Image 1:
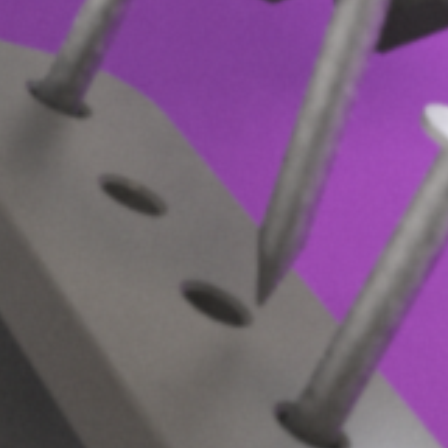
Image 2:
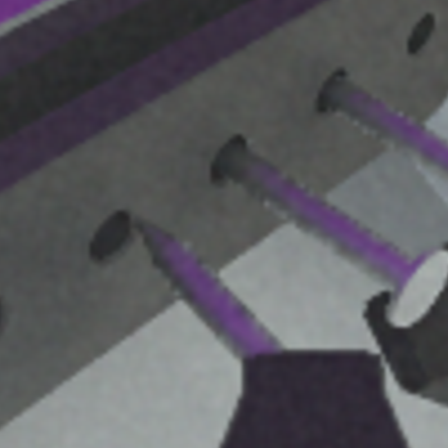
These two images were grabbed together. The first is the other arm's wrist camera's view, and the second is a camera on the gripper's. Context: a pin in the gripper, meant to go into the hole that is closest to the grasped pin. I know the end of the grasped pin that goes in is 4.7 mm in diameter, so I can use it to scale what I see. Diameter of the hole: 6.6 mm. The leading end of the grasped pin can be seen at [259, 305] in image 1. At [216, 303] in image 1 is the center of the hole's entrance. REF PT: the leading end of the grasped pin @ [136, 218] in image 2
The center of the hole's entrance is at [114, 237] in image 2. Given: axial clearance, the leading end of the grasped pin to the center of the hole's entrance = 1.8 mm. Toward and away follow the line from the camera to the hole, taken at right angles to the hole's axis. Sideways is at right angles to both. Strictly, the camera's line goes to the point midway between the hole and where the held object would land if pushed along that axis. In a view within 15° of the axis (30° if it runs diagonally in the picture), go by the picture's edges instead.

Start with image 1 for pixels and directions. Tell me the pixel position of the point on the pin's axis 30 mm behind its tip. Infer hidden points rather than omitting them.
[358, 14]
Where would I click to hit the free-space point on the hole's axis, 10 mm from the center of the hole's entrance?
[265, 216]
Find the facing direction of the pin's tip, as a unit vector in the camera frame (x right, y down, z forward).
[-0.33, 0.92, 0.23]
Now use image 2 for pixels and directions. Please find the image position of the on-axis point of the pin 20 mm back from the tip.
[245, 337]
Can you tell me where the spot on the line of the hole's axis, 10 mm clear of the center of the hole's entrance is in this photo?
[172, 283]
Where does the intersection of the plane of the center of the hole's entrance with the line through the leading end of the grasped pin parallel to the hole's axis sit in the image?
[126, 210]
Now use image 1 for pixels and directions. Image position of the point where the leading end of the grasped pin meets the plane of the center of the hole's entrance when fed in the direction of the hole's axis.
[250, 320]
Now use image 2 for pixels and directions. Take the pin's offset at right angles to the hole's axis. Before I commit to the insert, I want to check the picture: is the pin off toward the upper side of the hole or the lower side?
It's off toward the upper side in the picture.
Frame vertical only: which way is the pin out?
Toward the top
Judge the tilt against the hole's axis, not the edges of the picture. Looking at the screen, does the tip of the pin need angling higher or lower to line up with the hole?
Lower
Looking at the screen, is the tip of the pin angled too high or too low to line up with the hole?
Too high
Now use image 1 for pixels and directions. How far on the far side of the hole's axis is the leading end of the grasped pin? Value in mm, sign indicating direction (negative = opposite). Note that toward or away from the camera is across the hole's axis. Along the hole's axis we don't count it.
0
